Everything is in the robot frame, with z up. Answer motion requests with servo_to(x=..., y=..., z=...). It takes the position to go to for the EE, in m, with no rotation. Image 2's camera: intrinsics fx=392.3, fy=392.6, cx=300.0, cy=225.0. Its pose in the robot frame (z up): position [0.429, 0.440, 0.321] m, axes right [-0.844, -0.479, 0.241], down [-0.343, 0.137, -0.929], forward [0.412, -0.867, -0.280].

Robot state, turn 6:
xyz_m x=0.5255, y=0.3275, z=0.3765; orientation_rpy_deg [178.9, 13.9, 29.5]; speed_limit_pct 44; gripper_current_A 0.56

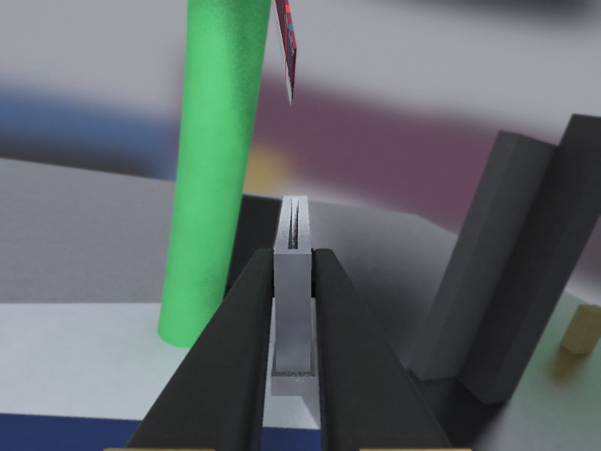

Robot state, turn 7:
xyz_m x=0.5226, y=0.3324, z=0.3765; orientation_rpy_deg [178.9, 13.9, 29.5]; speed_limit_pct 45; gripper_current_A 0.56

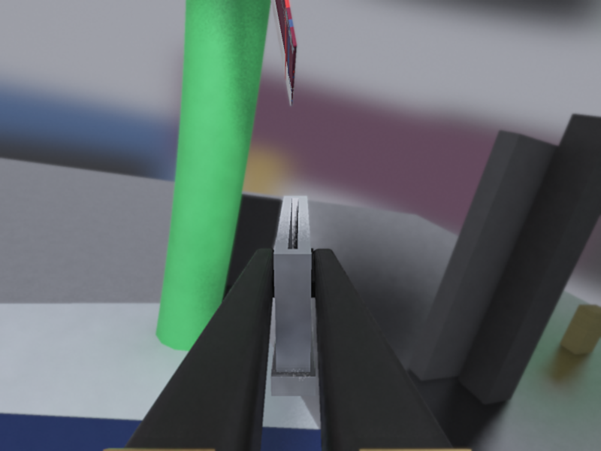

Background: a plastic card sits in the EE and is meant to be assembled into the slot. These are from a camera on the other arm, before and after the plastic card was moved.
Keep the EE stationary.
servo_to(x=0.5226, y=0.3324, z=0.3765)
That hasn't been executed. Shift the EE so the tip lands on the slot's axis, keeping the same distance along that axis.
servo_to(x=0.5209, y=0.3348, z=0.3765)
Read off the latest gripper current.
0.56 A
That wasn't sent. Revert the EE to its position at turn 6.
servo_to(x=0.5255, y=0.3275, z=0.3765)
